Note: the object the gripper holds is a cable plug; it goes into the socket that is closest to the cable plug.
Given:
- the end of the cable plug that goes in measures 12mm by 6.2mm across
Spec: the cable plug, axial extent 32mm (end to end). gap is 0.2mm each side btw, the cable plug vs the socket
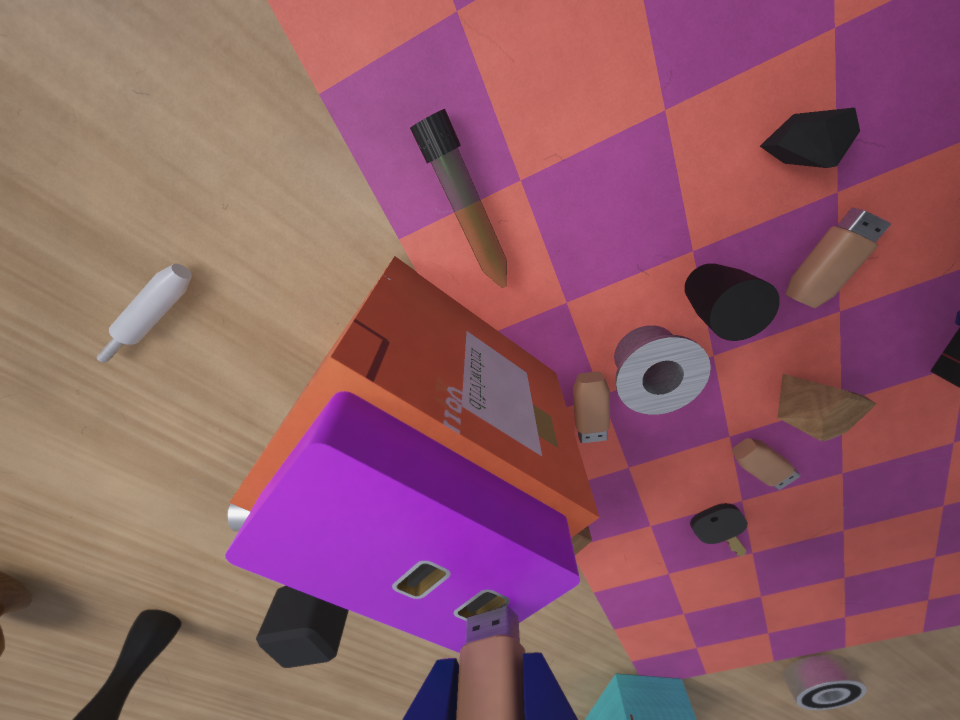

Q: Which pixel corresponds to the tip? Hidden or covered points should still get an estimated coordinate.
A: (492, 617)
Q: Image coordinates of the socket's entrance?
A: (481, 607)
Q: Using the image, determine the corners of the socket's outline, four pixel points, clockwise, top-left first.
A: (455, 613), (486, 590), (508, 600), (476, 622)
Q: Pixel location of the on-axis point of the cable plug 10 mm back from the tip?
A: (492, 664)
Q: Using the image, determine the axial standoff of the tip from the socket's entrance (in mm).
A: 1
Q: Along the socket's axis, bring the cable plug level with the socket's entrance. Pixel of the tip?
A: (492, 611)
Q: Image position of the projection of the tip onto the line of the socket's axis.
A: (481, 612)
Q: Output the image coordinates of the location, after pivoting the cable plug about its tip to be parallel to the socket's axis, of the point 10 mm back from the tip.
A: (493, 664)
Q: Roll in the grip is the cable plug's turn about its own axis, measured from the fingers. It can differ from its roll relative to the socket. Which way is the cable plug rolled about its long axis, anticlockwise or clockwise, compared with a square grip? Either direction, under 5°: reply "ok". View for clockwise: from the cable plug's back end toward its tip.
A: anticlockwise
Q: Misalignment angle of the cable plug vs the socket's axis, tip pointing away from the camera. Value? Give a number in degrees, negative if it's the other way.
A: 0
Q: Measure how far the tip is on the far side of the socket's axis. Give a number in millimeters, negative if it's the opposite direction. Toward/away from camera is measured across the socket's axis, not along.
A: 2
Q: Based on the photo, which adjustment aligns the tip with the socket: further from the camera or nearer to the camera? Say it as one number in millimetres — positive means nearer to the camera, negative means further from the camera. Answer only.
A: 2
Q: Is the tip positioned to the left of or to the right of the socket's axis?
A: right
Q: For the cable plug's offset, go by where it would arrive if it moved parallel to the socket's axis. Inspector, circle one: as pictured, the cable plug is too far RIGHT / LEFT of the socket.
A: Right
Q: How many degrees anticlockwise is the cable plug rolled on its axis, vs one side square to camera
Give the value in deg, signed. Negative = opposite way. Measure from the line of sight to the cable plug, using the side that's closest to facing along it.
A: 29
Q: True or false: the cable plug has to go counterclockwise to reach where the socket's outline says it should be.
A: True.
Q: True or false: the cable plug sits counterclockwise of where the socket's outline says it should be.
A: False.
